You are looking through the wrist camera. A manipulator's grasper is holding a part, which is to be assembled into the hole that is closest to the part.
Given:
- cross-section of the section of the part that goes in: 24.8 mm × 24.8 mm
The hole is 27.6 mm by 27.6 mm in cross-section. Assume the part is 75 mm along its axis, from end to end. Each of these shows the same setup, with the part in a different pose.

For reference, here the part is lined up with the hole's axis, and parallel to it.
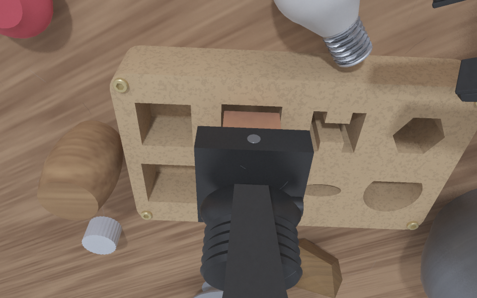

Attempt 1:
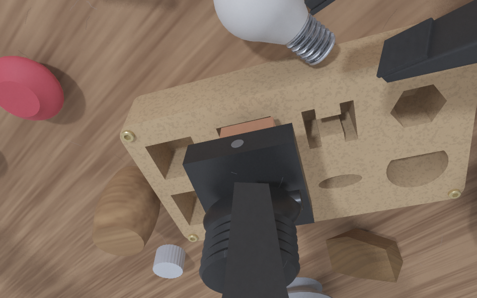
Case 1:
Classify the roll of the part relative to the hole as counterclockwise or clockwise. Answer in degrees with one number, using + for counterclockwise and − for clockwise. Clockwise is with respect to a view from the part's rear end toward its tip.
0
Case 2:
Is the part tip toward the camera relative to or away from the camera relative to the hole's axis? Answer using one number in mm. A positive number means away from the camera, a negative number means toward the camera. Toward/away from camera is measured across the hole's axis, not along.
-7
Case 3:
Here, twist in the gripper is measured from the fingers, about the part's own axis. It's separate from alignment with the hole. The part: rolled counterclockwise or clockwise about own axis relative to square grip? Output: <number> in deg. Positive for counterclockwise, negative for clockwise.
19
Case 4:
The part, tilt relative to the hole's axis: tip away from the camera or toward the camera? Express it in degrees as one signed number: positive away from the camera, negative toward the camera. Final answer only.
5
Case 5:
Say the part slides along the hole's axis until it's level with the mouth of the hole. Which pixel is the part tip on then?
[253, 133]

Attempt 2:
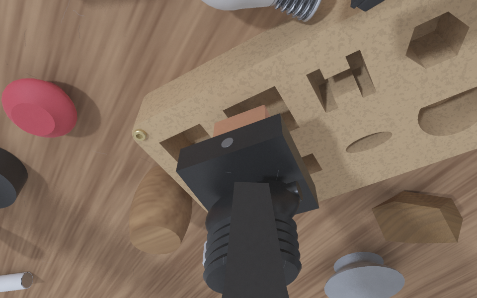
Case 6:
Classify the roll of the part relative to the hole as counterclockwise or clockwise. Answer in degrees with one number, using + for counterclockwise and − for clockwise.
-5
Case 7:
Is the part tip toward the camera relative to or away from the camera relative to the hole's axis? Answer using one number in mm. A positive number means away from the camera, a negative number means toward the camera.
1
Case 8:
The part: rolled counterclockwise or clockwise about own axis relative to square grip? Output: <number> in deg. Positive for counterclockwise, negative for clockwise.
27
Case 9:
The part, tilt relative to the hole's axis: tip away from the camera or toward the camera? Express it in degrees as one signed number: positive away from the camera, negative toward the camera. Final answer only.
1
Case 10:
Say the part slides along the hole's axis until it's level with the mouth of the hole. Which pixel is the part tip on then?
[249, 121]

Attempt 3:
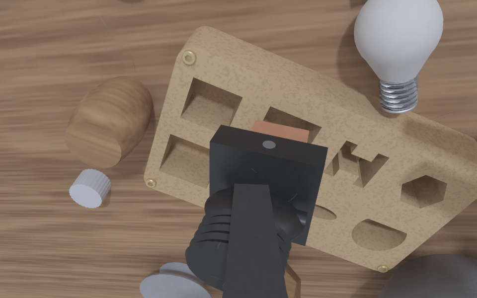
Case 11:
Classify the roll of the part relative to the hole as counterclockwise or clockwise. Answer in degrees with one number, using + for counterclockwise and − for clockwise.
18
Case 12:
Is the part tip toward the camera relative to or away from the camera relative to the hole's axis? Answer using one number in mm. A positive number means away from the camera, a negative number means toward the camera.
-4
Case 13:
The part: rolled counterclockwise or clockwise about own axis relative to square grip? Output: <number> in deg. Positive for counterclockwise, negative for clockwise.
1
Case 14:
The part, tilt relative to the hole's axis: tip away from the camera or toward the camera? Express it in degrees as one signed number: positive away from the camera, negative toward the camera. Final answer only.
3
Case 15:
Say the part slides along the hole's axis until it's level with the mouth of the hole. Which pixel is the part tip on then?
[281, 130]

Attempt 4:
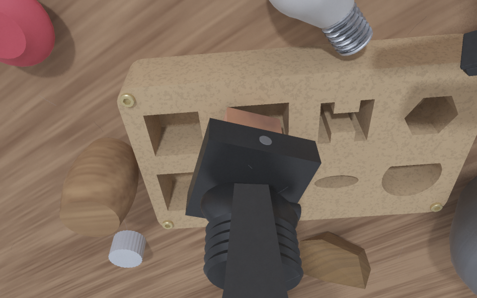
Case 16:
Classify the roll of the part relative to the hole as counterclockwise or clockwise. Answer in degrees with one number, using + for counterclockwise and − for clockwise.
-21
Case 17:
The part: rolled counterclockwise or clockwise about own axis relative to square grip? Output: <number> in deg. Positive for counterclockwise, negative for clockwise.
-14
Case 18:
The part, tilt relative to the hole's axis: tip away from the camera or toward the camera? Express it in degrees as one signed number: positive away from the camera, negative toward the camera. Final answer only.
0
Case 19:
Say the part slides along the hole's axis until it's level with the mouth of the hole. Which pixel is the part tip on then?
[245, 129]

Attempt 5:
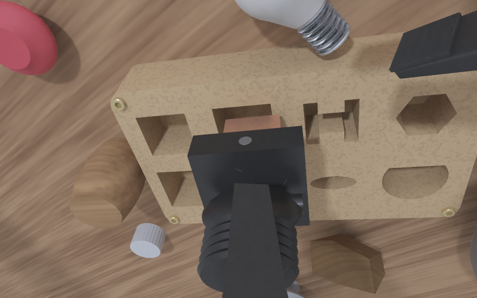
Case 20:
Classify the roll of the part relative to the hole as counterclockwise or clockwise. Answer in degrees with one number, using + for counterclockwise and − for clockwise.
-1
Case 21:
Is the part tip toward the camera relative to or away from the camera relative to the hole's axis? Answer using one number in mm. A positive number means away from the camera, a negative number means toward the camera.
1
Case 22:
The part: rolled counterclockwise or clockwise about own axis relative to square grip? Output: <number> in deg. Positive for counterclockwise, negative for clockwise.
12
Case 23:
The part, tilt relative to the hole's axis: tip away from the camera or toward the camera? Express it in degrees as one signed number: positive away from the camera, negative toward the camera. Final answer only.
4
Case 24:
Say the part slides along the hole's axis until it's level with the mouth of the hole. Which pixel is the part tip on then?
[256, 132]

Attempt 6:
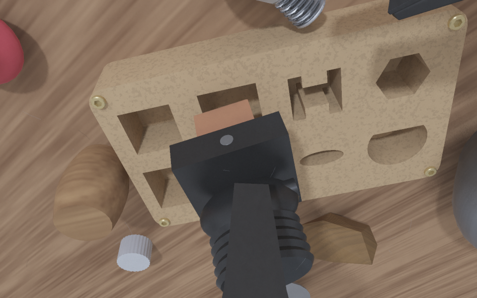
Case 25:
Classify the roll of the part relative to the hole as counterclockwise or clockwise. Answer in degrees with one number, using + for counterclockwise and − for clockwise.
2
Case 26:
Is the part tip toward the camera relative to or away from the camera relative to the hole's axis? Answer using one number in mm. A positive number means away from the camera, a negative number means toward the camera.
0
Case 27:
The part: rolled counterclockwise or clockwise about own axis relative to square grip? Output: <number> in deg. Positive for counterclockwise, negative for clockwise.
17
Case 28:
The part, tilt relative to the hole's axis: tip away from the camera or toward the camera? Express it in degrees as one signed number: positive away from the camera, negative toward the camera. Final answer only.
-5
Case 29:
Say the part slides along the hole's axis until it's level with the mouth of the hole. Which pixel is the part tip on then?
[226, 115]

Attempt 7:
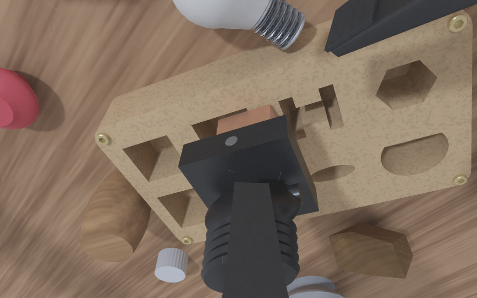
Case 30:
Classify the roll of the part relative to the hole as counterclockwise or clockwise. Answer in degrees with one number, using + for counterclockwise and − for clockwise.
1
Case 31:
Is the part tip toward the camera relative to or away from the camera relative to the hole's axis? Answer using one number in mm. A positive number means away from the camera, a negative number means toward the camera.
-5
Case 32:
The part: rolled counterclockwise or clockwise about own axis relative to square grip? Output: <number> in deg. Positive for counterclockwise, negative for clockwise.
25
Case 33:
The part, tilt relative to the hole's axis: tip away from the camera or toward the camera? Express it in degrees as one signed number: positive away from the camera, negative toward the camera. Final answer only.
-1
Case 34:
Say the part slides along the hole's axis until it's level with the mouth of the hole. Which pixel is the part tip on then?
[253, 130]
